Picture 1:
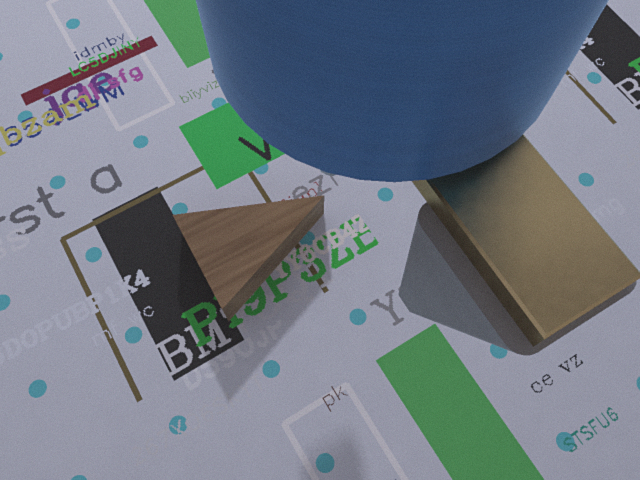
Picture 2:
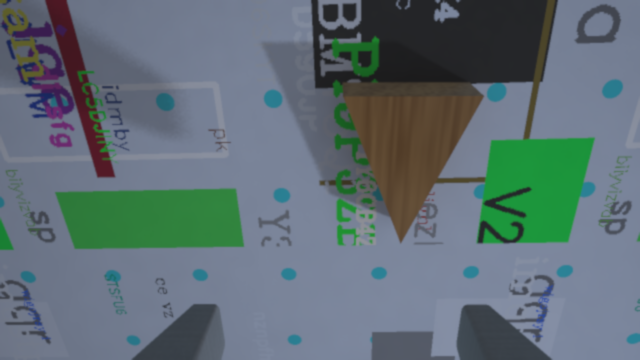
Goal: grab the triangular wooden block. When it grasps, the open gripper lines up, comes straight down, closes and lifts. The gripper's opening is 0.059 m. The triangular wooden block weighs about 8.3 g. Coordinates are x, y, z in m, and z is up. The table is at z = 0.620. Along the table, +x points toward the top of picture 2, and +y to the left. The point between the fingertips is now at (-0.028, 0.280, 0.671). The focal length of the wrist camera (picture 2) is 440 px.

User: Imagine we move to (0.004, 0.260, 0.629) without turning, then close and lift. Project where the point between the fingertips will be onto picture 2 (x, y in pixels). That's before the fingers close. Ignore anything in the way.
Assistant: (408, 145)

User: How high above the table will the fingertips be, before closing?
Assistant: 0.009 m

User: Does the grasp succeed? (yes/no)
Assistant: yes

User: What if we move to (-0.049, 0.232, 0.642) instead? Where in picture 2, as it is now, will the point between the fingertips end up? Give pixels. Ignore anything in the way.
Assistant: (485, 311)
